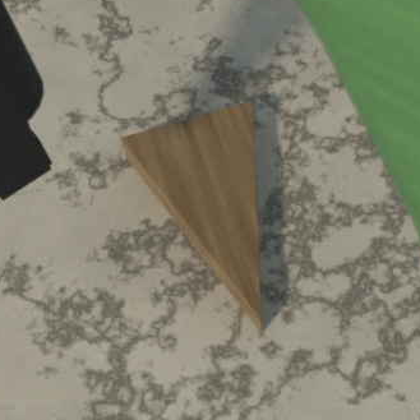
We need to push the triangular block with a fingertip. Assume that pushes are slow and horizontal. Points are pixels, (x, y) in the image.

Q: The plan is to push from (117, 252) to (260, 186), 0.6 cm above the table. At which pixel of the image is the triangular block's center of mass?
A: (211, 190)

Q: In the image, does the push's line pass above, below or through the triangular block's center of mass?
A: Below it

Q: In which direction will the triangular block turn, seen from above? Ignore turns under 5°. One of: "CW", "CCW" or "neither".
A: CCW
